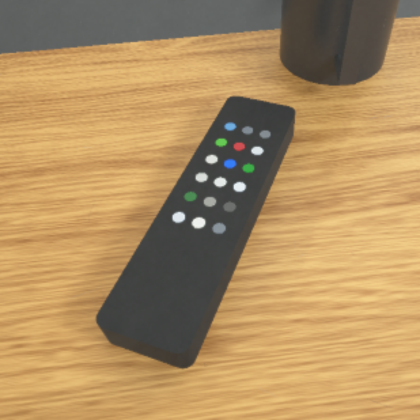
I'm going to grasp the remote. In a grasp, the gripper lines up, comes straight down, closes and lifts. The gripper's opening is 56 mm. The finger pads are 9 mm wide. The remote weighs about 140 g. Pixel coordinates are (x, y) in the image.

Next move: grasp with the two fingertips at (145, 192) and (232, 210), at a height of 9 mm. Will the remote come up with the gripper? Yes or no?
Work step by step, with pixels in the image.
Way in: a finger hits the remote at (230, 205).
Answer: No
